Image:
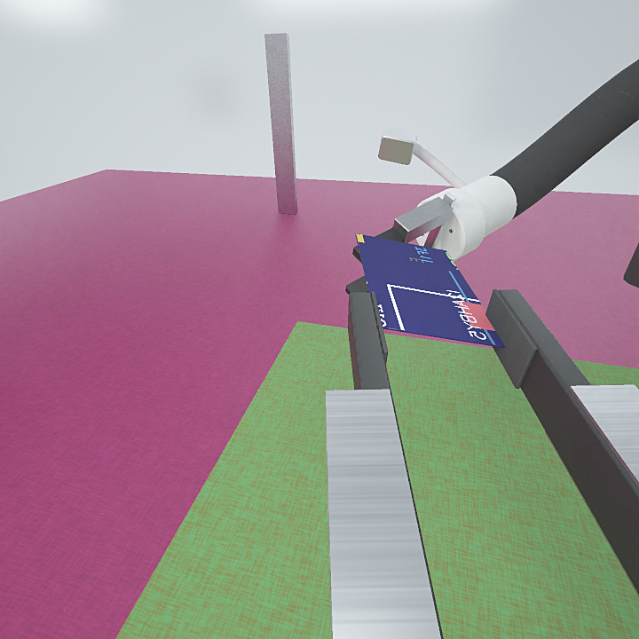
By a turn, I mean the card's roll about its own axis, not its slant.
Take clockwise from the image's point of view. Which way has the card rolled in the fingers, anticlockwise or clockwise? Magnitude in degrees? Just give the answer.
clockwise, 13 degrees
